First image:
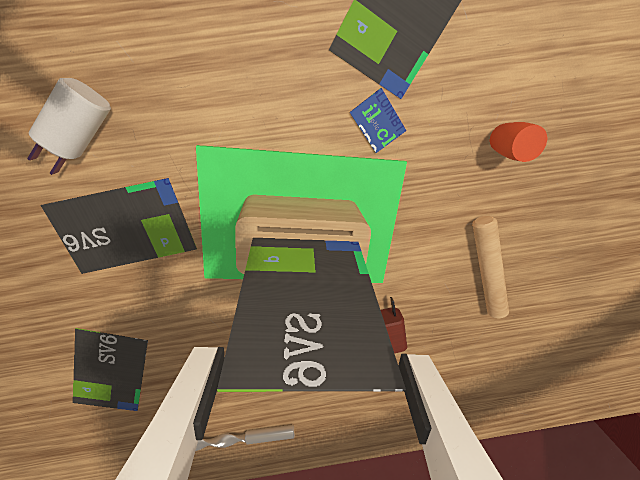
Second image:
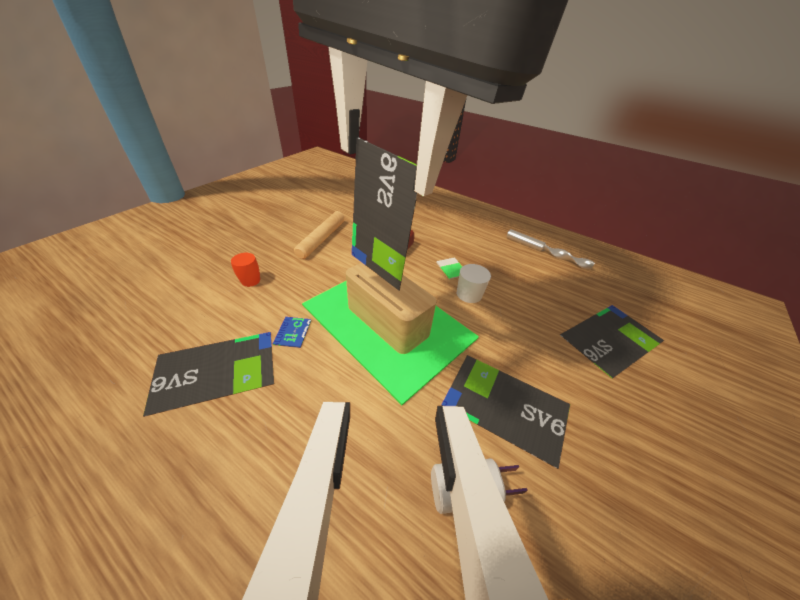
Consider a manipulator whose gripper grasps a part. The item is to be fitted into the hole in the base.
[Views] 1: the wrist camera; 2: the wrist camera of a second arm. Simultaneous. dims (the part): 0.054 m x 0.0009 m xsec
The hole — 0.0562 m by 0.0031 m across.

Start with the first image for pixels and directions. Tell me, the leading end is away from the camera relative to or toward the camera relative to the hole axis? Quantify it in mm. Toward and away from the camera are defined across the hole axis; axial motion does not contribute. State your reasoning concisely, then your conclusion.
The first image: leading end at [306, 240], hole at [305, 231]
The second image: leading end at [374, 271], hole at [378, 291]
Let g be the gap along the axis, d the offset away from the first image's camera, and s the offset to the right in the first image
s ≈ -0.3 mm
In the first image it looks 4.3 mm out along the axis: 0.4 g + 0.91 d = 4.3
In the second image it looks 14.6 mm out along the axis: 0.74 g + 0.54 d + 0.41 s = 14.6
Solving: g = 24.2 mm, d = -5.9 mm
=> 5.9 mm toward

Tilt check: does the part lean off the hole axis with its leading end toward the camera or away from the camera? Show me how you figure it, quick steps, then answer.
If it were straight, the part would be seen about 25° from end-on
It's seen about 30° from end-on
Its rear end leans 30 - 25 = 5° away from the camera, so its leading end points toward the camera
=> Toward

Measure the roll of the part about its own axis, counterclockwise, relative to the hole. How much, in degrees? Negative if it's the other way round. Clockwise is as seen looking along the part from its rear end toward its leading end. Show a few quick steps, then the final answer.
Across its leading end, its midline runs from [255, 238] to [355, 242]
Matched to the hole, that would run from [255, 237] to [355, 242]
So it's rolled about 1° counterclockwise
=> 1
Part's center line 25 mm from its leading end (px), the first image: [307, 268]
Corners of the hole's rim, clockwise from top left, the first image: [257, 227], [353, 231], [352, 236], [257, 231]
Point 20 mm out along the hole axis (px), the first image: [307, 246]
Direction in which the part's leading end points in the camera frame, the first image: [-0.06, -0.50, 0.86]
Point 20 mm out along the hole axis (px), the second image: [378, 272]
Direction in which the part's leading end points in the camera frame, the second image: [-0.14, 0.74, 0.66]
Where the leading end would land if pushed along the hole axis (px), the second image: [374, 295]
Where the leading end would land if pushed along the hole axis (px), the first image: [304, 222]
